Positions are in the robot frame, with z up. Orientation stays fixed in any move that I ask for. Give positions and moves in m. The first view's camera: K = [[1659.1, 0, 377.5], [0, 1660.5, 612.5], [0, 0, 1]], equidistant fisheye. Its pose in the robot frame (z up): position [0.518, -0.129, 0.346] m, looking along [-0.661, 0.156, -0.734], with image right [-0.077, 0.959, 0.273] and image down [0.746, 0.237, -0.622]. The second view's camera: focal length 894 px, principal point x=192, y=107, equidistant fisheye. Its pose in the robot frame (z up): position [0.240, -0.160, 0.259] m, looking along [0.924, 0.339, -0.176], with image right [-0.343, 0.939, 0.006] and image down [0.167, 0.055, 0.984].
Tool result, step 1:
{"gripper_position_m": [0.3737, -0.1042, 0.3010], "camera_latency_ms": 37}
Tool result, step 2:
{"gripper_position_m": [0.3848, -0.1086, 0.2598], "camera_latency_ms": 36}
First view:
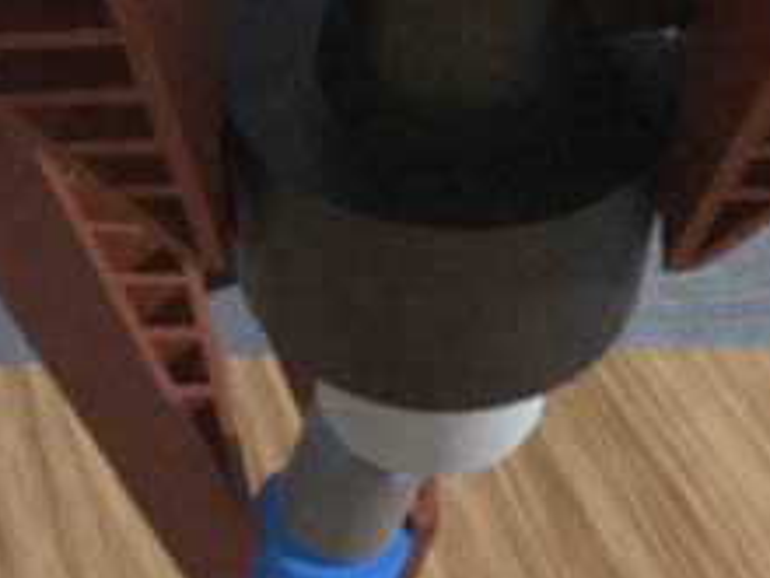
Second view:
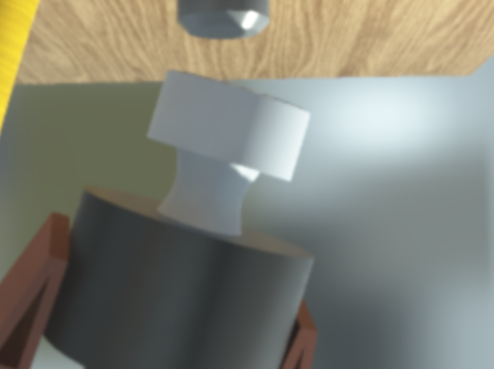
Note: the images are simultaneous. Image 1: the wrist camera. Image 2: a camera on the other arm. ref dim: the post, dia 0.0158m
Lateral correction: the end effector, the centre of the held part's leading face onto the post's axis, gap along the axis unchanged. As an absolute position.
[0.3828, -0.1122, 0.2600]
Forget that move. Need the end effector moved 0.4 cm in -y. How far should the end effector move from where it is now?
[0.0000, -0.0040, 0.0000]
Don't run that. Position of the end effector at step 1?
[0.3737, -0.1042, 0.3010]
